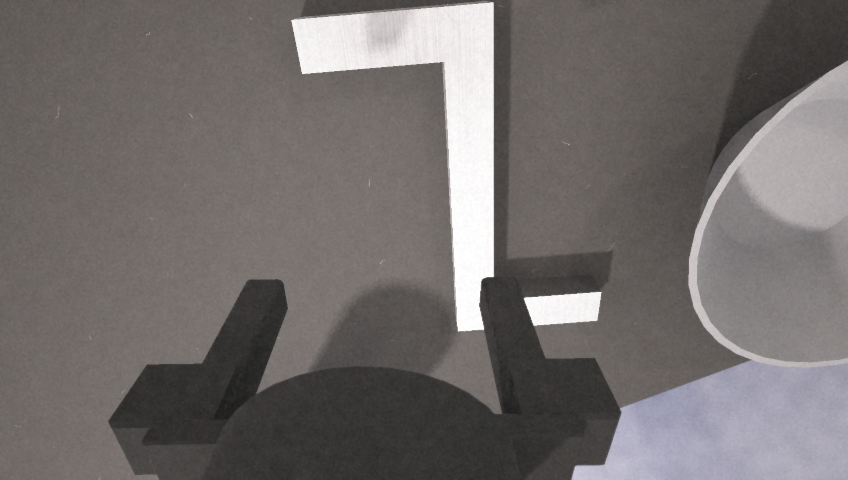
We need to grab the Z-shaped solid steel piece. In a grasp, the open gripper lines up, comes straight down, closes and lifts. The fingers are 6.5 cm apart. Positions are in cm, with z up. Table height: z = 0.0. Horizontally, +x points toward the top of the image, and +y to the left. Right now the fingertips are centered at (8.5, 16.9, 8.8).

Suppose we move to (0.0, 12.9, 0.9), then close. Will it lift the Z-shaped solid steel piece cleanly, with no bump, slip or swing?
No

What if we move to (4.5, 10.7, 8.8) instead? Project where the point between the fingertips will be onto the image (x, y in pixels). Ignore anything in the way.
(549, 374)

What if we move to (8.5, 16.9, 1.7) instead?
(391, 202)
